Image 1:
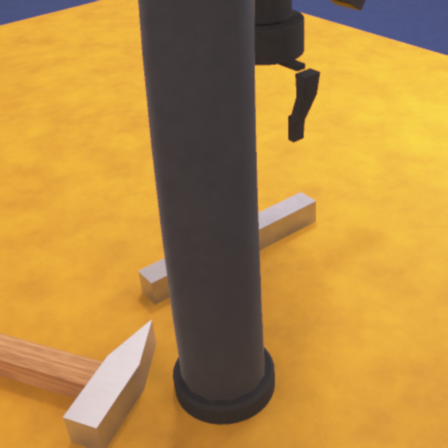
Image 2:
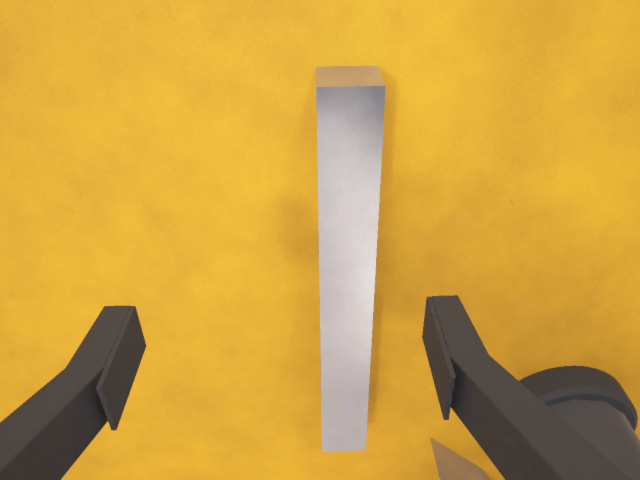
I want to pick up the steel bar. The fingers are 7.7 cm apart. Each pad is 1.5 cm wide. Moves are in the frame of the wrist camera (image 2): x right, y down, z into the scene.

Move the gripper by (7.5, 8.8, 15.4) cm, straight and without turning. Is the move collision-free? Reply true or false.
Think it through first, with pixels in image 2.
Path of the gripper's tip: (282, 321) to (436, 436)
Height above the table: 12.5 cm to 4.5 cm
Nothing is in the way.
Answer: true

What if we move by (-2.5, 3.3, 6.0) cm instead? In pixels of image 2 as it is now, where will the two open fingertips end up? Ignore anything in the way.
(128, 386) and (329, 380)

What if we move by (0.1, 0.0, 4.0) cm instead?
(184, 307) and (405, 300)

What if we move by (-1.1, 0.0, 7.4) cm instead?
(174, 296) and (361, 291)

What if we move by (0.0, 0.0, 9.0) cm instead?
(209, 293) and (384, 287)

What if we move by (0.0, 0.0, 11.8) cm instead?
(221, 287) and (377, 282)

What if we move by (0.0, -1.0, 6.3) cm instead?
(195, 274) and (392, 268)

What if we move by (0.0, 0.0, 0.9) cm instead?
(151, 321) and (418, 312)

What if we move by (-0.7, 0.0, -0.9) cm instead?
(102, 331) and (403, 322)
